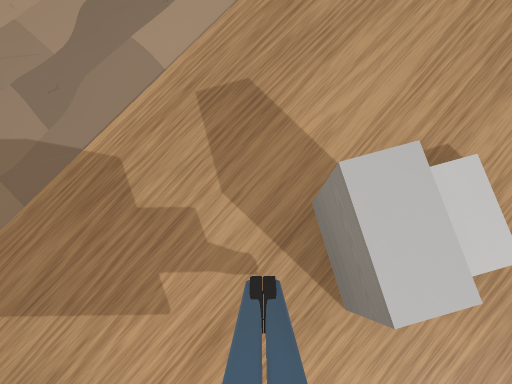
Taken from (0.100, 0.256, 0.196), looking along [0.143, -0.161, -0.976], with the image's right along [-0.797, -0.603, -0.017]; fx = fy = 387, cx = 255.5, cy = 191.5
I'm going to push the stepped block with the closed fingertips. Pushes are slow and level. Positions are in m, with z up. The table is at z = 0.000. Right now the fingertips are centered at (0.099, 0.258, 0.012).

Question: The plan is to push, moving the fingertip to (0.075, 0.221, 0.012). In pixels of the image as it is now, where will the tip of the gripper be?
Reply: (350, 249)

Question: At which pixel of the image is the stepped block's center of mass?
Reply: (392, 235)

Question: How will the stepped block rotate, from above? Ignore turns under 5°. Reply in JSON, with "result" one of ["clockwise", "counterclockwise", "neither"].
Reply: {"result": "neither"}
